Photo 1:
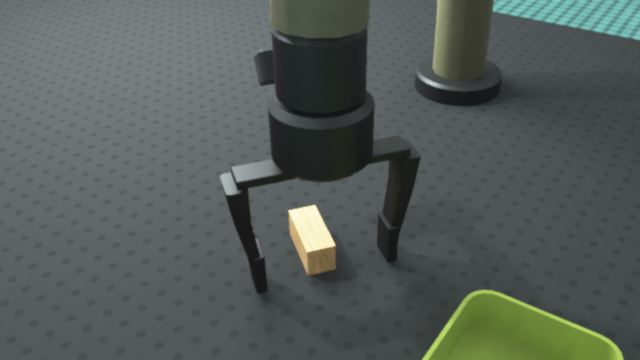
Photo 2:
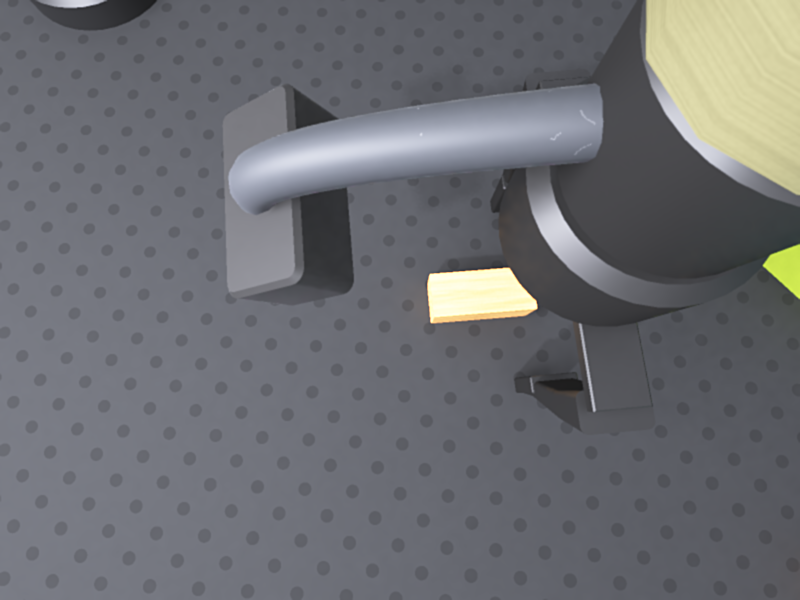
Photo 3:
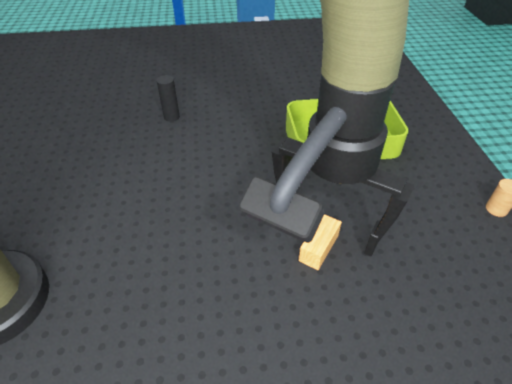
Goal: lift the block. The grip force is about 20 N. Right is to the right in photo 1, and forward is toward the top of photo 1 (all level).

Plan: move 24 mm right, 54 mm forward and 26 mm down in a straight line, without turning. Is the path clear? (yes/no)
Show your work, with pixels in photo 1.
Path of the gripper's tip: [324, 267] to [354, 245]
Height above the table: 3 mm to -23 mm
After 9 mm, a finger hits the table at [389, 240].
Answer: no
